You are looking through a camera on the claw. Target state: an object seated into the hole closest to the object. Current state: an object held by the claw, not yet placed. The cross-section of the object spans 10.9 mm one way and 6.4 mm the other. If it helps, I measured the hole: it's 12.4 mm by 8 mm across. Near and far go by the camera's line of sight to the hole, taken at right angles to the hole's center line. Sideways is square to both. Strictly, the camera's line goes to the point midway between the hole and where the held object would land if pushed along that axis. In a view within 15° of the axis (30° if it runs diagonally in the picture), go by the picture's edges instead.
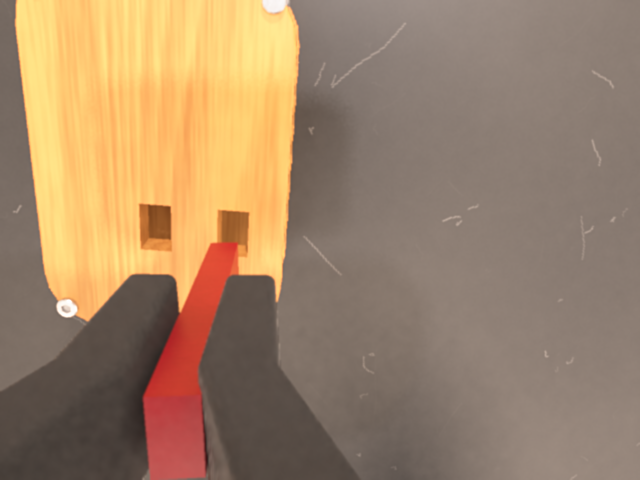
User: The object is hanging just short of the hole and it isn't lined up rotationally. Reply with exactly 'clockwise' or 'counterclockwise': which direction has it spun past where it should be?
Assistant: counterclockwise
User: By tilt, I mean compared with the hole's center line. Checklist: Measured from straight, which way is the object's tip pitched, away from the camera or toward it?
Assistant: The tip is pitched 9° away from the camera.
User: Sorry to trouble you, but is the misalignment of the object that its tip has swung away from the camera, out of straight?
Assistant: Yes
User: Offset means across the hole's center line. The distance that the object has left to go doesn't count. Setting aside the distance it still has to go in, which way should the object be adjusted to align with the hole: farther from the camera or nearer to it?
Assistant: Nearer
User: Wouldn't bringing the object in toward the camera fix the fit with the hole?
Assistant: Yes
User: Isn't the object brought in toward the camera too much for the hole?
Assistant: No
